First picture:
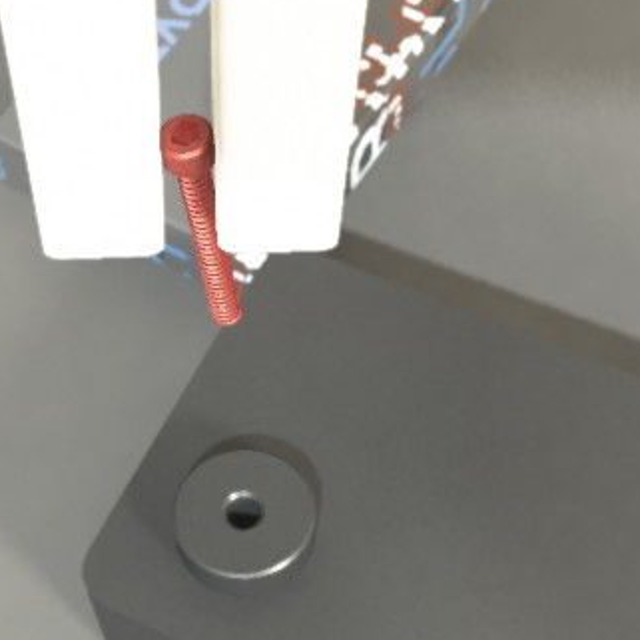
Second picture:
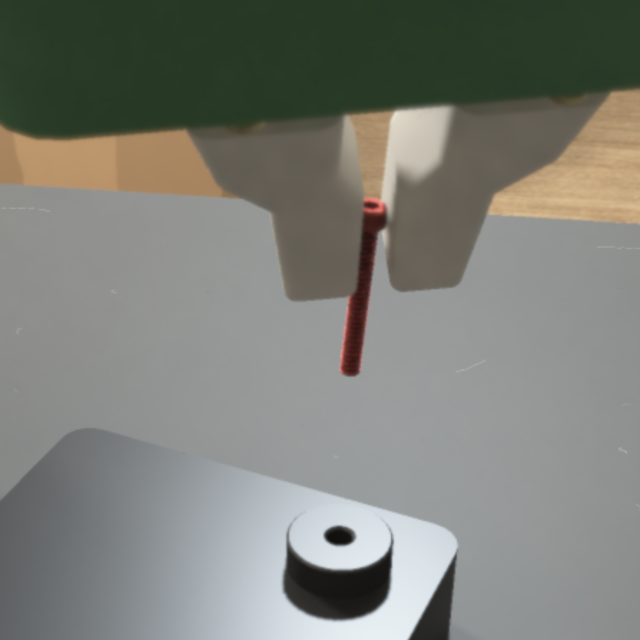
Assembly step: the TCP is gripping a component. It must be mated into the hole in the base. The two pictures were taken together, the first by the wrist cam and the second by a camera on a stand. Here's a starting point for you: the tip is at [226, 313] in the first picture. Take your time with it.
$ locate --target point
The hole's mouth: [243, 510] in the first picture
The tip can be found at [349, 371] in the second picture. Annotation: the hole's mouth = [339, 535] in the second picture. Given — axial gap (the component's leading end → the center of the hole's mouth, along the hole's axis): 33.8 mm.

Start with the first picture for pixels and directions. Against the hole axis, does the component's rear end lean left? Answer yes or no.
yes

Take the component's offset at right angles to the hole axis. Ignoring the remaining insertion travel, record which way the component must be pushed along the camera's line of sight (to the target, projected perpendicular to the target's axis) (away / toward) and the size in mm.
Toward, 4.6 mm

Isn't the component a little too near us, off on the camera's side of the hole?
No

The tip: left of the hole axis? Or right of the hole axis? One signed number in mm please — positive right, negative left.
+0.5
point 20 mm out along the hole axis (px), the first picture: [234, 425]
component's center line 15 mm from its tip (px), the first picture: [204, 218]
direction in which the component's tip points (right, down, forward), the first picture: [0.14, 0.43, 0.89]
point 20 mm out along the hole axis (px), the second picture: [344, 432]
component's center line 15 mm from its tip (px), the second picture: [361, 279]
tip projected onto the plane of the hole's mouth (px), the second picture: [342, 554]
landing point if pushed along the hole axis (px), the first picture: [243, 475]
